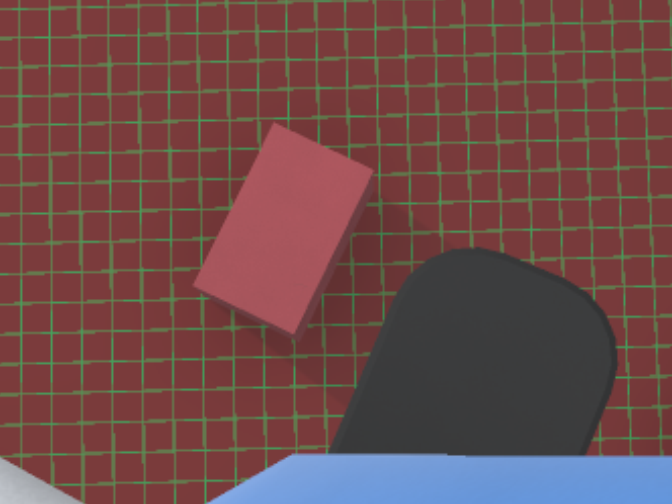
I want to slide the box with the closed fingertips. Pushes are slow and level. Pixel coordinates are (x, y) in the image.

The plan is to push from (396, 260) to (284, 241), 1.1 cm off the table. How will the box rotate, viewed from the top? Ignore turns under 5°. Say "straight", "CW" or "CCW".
straight

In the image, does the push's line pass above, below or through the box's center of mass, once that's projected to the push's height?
Through it

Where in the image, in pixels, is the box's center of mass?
(287, 236)
